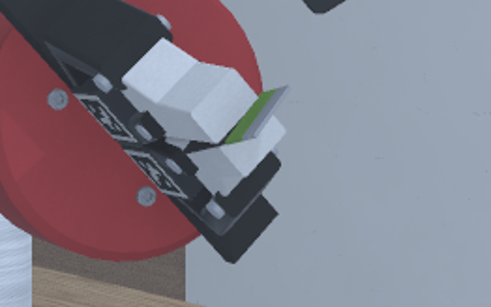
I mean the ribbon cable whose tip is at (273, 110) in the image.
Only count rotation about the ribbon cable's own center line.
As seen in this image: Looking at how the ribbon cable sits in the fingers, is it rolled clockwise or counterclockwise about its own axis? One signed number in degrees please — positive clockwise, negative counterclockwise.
0.0
